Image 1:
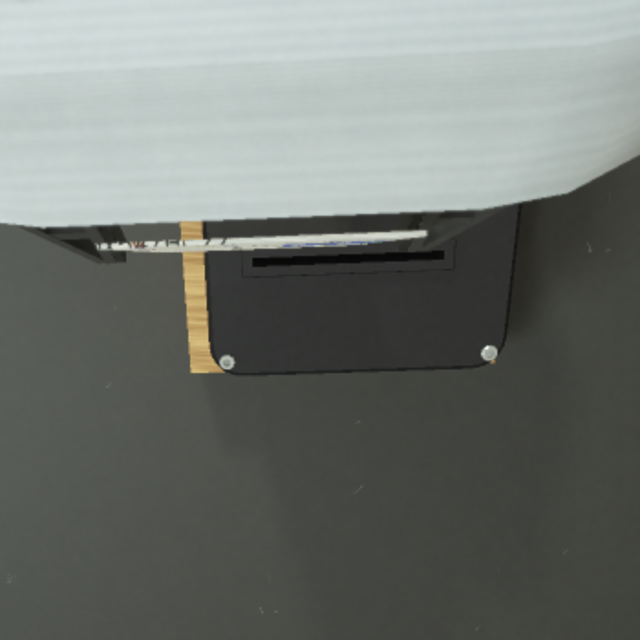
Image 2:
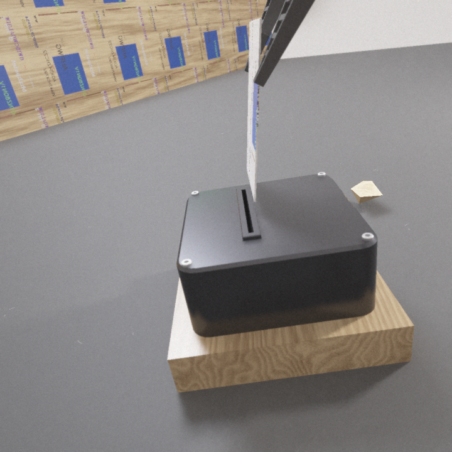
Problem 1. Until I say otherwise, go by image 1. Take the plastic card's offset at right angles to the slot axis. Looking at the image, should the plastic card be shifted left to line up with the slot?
No

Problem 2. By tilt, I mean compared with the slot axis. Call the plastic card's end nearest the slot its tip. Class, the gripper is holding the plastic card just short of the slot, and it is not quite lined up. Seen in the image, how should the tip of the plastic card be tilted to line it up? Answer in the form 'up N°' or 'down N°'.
up 8°

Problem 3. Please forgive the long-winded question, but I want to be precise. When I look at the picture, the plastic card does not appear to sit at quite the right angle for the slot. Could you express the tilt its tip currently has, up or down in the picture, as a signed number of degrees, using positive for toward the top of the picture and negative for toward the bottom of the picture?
-8°

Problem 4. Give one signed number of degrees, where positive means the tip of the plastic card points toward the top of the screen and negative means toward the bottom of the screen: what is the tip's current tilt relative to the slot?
-8

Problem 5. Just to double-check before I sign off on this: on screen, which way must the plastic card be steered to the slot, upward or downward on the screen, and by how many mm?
Downward, 3.7 mm
